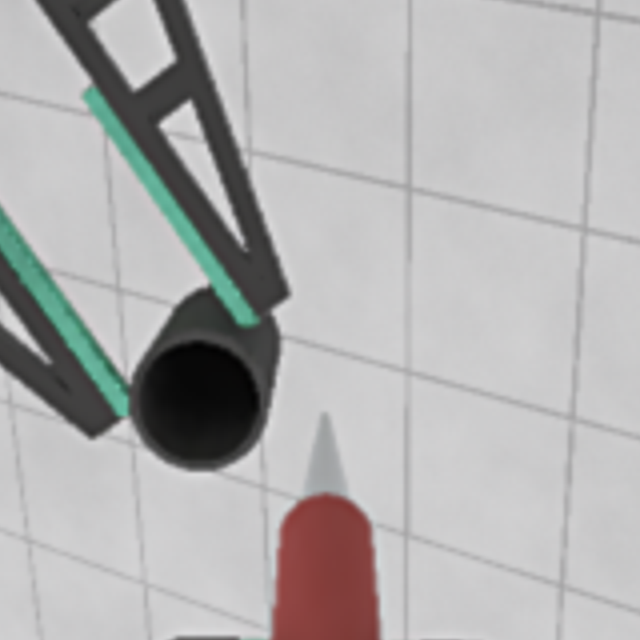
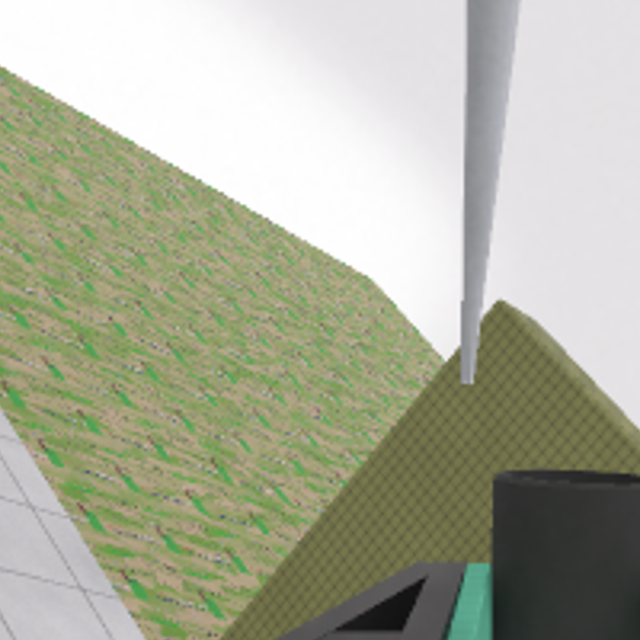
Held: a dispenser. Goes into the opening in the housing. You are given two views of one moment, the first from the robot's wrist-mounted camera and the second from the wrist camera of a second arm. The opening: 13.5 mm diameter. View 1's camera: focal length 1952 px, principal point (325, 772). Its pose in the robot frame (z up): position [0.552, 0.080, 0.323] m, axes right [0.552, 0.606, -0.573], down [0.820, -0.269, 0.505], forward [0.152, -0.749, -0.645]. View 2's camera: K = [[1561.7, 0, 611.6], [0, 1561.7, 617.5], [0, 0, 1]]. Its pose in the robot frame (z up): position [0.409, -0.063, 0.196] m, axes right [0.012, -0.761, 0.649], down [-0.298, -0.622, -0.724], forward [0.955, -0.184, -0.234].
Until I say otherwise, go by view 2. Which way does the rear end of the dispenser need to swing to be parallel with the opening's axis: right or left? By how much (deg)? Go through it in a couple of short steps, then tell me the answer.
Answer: Tip at (466, 383)
30 mm back along its center line: (490, 49)
If it were straight, that would be at (476, 44)
The difference has a component of 12.6 px right
At about 11.16 px/mm, that's 12.6 / 11.16 = 1.1 mm
Its rear end leans asin(1.1 / 30) = 2° that way, so its tip points left
So: left, 2 degrees
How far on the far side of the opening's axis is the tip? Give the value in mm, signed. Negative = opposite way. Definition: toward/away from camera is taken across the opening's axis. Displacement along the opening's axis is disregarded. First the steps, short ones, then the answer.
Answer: Tip at (466, 383), opening at (584, 476)
Gap along the axis ≈ 7.5 mm
Pushed straight in, it lands at (464, 464)
Its miss has a component of 7.3 px farther from the camera
Scale that way ≈ 0.84 px/mm
Offset = 7.3 / 0.84 = 8.7 mm
So: 8.7
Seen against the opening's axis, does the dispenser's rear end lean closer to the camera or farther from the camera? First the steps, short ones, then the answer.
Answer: If it were straight, the dispenser would be seen about 89° from end-on
It's seen about 92° from end-on
Its rear end leans 92 - 89 = 3° farther from the camera, so its tip points closer to the camera
So: farther
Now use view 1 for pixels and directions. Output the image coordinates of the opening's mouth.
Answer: (198, 402)
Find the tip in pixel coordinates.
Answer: (324, 416)
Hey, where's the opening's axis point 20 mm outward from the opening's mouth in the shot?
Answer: (185, 434)
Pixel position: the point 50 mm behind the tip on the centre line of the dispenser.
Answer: (326, 561)
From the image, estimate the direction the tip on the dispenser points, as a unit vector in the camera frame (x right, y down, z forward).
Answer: [0.00, -0.41, 0.91]
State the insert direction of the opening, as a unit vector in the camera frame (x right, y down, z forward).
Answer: [0.01, -0.34, 0.94]
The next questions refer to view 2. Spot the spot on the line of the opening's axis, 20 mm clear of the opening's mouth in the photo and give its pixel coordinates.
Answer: (594, 244)
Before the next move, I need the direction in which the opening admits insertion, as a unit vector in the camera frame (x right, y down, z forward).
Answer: [-0.05, 0.98, 0.17]
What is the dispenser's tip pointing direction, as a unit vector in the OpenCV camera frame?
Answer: [-0.08, 0.99, 0.10]
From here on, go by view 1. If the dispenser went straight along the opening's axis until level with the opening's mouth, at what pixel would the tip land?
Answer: (325, 405)
